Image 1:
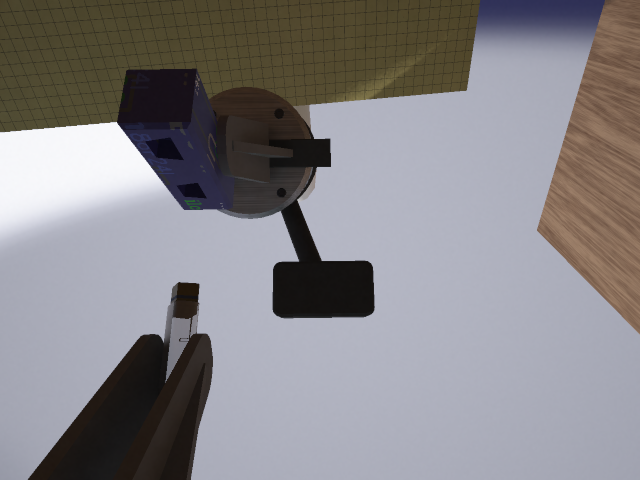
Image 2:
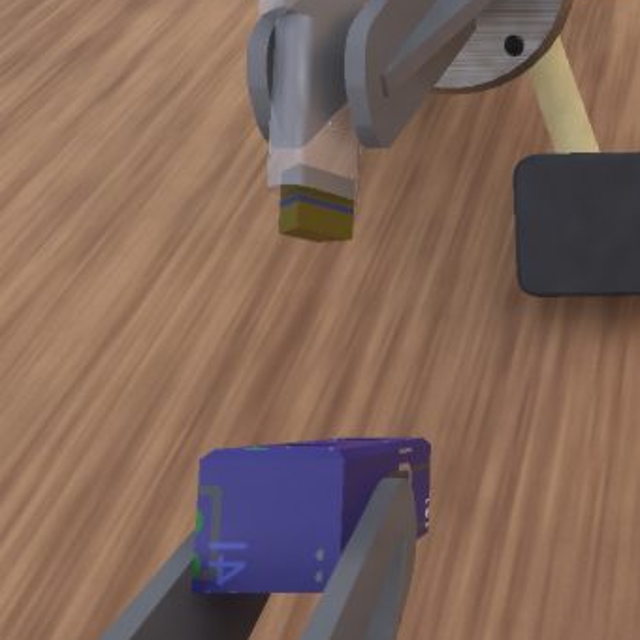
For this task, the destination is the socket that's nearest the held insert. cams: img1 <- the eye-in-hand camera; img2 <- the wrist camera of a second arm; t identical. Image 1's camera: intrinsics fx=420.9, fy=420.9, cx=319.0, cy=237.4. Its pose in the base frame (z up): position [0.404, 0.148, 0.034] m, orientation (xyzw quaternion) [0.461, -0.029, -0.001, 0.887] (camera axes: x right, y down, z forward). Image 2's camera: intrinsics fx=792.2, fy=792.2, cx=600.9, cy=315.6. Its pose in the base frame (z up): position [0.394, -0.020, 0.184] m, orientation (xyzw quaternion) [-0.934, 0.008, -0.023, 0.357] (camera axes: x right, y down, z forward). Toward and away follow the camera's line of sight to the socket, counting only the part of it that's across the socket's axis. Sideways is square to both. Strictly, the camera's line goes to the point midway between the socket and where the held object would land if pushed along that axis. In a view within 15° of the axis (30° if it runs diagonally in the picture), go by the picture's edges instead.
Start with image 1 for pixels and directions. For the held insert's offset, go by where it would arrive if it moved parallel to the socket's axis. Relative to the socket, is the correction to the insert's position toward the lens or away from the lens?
Toward the lens

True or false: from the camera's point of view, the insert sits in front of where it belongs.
False

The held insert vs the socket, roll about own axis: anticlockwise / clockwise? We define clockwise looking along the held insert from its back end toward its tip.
Clockwise

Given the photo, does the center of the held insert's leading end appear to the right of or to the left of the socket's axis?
Right

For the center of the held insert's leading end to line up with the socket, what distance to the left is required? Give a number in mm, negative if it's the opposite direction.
+1
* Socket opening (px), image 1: (191, 191)
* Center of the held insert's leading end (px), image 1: (185, 285)
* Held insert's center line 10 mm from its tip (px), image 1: (181, 321)
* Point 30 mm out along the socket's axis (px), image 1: (181, 290)
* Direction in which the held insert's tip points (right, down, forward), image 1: [-0.01, -0.94, 0.34]
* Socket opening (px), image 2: (310, 444)
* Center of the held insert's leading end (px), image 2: (312, 236)
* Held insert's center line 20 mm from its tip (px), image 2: (318, 93)
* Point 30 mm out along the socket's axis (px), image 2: (320, 225)
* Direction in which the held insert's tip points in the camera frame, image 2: [0.00, 0.99, -0.12]
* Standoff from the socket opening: 28 mm
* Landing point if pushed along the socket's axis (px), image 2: (302, 445)
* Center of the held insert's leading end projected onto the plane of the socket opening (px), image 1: (194, 195)

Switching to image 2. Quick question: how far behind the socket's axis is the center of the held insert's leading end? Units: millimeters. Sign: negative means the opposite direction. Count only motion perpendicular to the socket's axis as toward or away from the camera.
-3

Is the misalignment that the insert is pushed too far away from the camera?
No
